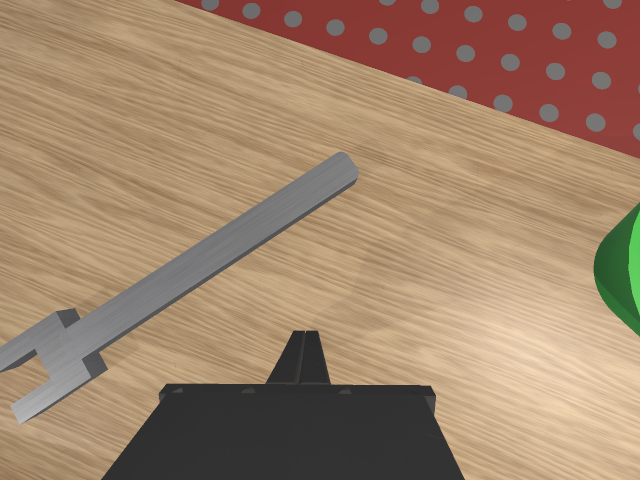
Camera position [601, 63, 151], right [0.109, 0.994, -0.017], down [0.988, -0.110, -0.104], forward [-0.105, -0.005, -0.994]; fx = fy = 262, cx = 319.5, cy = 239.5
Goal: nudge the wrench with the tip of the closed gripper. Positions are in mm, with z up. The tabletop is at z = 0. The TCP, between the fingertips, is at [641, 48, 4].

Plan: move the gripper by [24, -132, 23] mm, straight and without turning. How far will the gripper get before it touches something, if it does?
All the way

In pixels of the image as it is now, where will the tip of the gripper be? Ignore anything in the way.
[12, 446]

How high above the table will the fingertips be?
27 mm

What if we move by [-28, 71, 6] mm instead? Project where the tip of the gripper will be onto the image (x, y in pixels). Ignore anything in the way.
[433, 277]
